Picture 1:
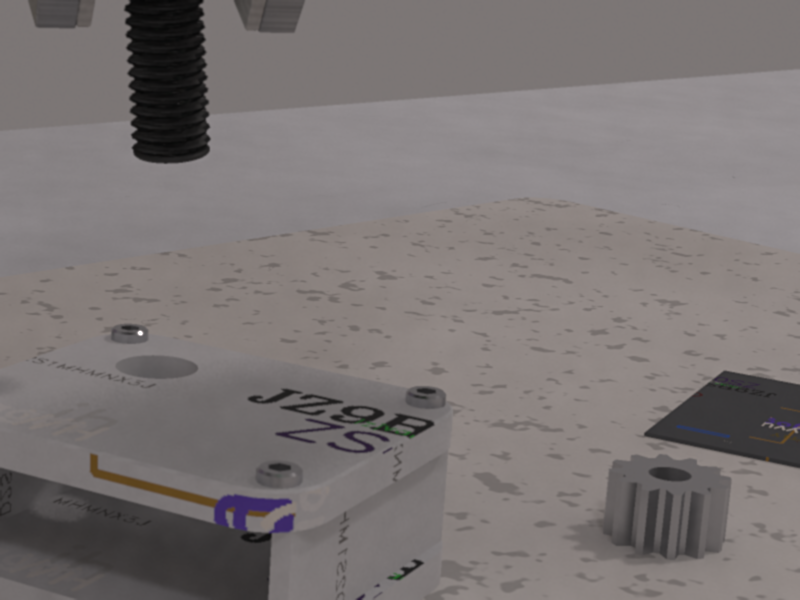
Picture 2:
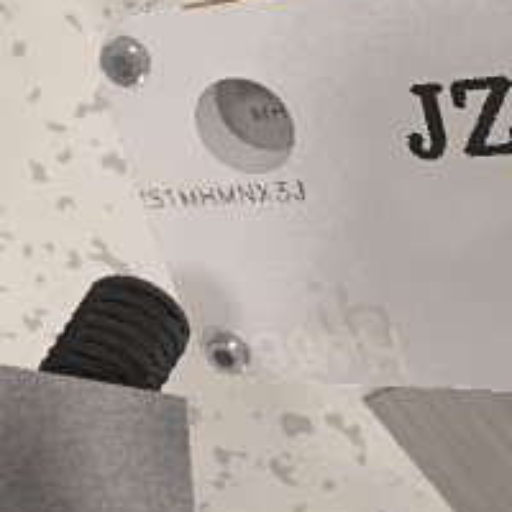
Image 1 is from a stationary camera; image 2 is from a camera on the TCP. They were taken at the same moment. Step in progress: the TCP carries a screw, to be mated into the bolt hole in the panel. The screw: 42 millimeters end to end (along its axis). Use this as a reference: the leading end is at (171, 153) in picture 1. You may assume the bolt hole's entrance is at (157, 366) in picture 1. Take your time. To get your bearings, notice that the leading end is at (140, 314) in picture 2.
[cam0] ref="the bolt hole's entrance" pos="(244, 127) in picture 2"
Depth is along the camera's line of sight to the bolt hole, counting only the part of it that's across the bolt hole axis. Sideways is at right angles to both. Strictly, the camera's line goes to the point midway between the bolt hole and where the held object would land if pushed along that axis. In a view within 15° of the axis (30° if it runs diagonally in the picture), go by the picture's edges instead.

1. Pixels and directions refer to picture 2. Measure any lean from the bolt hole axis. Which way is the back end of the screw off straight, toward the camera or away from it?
Away from the camera, by 6°.

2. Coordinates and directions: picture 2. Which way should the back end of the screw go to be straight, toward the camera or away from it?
Toward the camera, by 6°.

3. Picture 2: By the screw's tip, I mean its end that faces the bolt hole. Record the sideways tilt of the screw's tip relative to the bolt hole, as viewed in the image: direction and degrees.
Left, 6°

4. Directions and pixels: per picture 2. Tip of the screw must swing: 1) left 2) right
2

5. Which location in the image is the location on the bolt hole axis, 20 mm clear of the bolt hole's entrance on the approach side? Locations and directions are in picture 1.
(161, 242)

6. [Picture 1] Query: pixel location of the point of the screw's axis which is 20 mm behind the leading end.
(164, 22)

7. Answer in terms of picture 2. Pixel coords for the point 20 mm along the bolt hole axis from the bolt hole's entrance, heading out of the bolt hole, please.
(168, 215)

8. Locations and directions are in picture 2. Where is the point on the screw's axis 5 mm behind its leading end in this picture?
(119, 347)

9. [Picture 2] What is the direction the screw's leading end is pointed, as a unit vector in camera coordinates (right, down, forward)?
[0.48, -0.70, 0.53]

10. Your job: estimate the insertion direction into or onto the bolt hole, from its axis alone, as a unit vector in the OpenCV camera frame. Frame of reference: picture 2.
[0.52, -0.60, 0.61]

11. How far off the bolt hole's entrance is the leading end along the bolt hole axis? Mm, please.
34.9 mm

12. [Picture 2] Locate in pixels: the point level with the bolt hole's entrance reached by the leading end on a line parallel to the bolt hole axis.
(275, 147)

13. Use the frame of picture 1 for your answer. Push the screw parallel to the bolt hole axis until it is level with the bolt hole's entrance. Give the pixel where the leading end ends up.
(163, 375)
